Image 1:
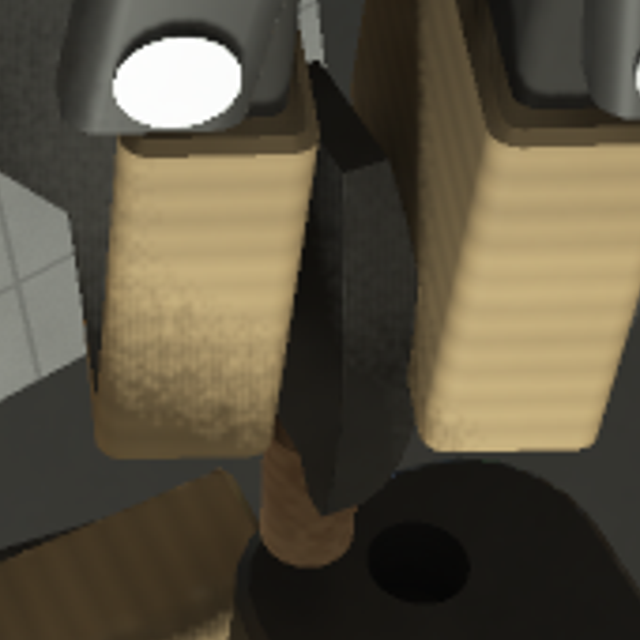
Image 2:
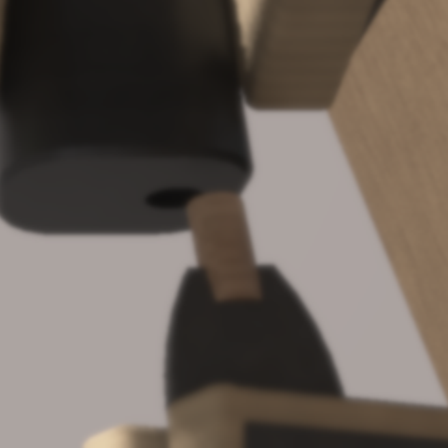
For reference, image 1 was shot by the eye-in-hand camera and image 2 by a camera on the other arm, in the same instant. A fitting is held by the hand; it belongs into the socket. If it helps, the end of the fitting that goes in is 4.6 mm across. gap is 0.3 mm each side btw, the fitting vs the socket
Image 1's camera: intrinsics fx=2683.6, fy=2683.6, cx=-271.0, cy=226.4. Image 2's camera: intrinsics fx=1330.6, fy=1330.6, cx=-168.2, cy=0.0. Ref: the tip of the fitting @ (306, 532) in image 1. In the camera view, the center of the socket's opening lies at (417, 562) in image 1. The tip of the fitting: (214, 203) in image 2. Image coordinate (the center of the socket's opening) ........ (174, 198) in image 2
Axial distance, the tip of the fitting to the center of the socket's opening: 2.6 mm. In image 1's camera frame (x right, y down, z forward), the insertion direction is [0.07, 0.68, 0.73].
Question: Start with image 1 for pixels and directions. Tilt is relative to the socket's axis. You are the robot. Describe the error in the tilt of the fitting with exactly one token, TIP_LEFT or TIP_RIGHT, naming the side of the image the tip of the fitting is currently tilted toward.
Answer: TIP_RIGHT

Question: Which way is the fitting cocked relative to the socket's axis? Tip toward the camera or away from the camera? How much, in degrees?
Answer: Toward, 1°

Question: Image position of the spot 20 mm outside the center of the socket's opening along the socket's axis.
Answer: (468, 303)

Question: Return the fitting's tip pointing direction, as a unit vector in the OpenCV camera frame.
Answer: [0.12, 0.70, 0.71]

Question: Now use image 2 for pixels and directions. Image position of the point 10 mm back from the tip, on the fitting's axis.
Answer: (237, 321)

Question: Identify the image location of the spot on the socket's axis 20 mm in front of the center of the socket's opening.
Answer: (204, 434)

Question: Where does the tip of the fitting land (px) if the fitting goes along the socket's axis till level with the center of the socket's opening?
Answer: (210, 173)

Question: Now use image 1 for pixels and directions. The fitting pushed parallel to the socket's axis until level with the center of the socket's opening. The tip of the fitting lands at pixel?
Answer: (301, 562)

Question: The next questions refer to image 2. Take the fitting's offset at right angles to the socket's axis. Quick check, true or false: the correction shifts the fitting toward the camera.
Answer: False

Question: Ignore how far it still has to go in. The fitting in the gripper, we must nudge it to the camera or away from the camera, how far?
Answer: Away from the camera, 4.8 mm.
